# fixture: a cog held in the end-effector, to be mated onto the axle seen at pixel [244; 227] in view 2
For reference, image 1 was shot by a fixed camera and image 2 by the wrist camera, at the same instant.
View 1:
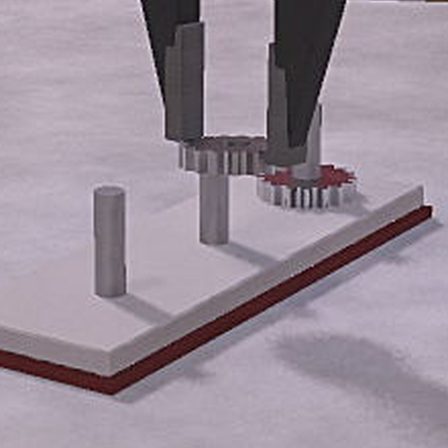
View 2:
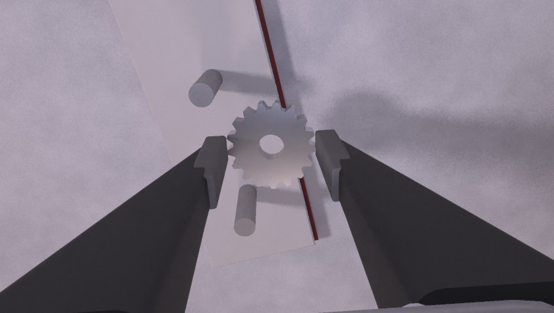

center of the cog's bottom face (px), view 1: [234, 166]
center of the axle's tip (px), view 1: [109, 190]
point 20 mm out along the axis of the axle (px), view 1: [108, 129]
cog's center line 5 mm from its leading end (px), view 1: [234, 151]
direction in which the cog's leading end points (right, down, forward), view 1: [0.03, 0.99, 0.15]
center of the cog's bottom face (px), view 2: [272, 142]
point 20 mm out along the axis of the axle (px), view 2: [242, 255]
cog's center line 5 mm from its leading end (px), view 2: [271, 145]
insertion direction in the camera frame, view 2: [-0.04, -0.37, 0.93]
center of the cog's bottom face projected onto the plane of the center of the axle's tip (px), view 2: [271, 140]
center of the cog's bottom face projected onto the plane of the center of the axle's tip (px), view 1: [233, 172]
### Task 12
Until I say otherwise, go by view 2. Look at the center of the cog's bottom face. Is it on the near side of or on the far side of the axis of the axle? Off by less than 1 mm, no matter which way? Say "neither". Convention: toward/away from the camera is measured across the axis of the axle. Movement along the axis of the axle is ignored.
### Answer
near side
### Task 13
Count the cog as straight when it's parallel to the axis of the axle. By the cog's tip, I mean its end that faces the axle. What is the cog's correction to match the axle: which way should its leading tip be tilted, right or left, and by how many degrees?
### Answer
Left, 4 degrees
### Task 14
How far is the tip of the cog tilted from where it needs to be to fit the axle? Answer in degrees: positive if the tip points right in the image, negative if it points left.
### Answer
+4°
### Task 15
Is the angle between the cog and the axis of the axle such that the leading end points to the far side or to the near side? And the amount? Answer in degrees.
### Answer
4 degrees to the far side
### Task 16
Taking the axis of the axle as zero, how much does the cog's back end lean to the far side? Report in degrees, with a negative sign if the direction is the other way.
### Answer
-4
